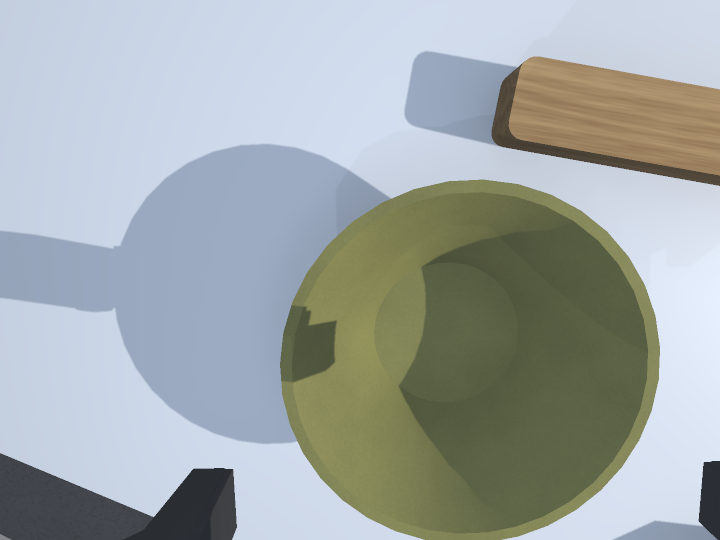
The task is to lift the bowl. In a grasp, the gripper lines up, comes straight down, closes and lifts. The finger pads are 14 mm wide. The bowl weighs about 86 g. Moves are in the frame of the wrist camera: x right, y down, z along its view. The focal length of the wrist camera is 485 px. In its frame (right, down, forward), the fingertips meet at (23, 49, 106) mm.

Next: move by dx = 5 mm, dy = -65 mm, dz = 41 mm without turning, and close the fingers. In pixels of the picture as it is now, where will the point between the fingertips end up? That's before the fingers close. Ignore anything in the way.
(453, 217)

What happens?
It slips out as the fingers close.
